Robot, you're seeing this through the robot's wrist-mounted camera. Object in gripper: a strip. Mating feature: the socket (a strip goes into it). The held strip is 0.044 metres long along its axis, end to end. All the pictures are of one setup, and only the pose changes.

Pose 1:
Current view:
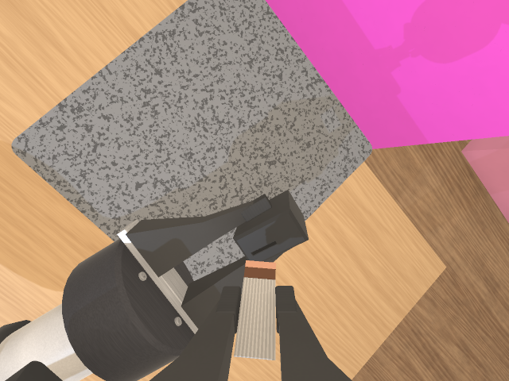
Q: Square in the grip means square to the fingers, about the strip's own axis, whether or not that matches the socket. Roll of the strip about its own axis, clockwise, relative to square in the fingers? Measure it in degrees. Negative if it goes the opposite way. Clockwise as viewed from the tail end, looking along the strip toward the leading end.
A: 6
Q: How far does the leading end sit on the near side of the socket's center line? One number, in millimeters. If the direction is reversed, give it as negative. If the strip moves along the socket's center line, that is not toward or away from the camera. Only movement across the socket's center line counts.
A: 2
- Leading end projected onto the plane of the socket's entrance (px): (262, 244)
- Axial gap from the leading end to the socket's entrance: 18 mm

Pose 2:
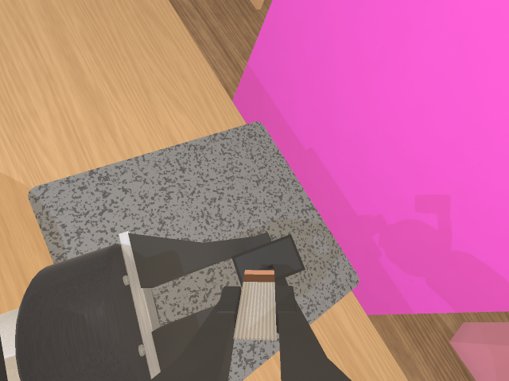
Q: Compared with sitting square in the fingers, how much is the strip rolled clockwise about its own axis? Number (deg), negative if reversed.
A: 2
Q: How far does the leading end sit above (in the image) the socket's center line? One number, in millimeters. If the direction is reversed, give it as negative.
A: 0
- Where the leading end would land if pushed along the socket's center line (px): (260, 271)
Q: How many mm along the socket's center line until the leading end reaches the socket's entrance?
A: Can't tell exactly from nearly end-on: about 2 to 19 mm. A side view would help.

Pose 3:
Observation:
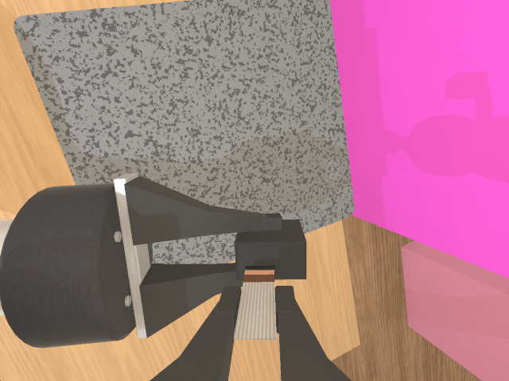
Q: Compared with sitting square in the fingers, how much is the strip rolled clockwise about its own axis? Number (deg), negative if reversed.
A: 0
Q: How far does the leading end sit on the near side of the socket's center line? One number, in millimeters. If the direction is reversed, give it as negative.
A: 0
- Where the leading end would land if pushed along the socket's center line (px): (259, 267)
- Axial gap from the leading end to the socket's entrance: 4 mm

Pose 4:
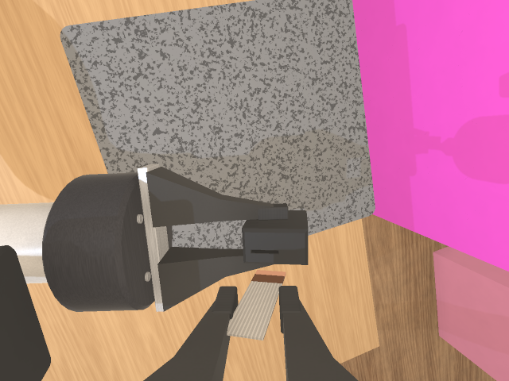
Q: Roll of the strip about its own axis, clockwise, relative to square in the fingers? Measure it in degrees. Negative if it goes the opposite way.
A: -2
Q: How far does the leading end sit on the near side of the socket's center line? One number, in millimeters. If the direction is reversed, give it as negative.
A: -1
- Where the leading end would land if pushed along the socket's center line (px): (274, 256)
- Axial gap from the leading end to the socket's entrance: 16 mm

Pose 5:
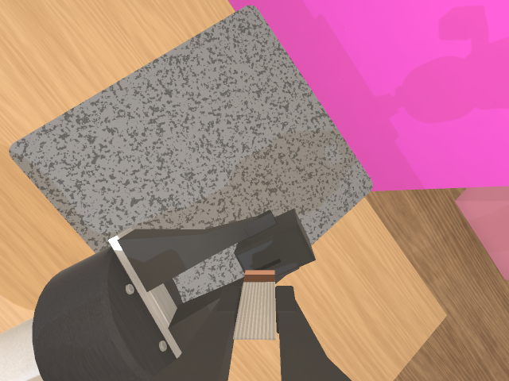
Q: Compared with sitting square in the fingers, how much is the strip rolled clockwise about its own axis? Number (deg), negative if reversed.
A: 0
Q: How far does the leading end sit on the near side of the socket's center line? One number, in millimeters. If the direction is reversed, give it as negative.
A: -1
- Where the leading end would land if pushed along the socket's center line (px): (260, 268)
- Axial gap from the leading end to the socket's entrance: 4 mm

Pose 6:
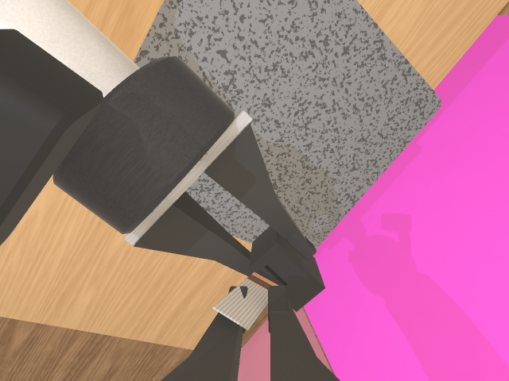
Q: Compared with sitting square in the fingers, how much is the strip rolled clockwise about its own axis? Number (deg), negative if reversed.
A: 25
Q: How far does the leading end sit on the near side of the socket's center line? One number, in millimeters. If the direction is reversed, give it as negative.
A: 2
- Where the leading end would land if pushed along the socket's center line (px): (266, 272)
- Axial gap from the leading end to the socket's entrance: 7 mm

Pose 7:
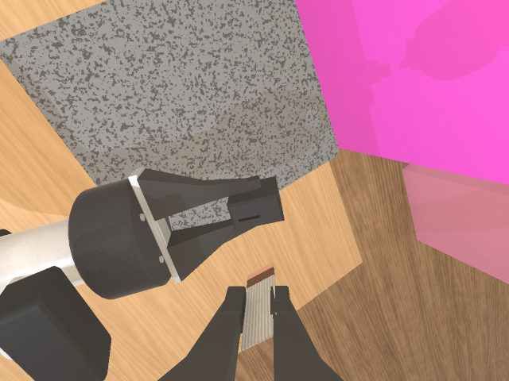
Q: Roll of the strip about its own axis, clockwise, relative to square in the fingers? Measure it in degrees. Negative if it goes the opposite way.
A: -29
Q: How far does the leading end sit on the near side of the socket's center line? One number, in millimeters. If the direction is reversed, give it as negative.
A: 4
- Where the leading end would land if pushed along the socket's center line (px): (259, 214)
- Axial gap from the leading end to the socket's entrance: 56 mm

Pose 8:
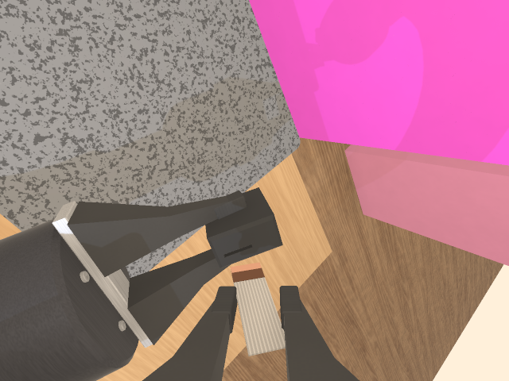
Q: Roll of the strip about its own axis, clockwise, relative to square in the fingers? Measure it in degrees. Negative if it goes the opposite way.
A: 2
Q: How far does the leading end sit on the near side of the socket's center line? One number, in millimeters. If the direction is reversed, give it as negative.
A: -1
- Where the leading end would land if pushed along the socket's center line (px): (241, 251)
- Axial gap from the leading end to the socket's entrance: 11 mm
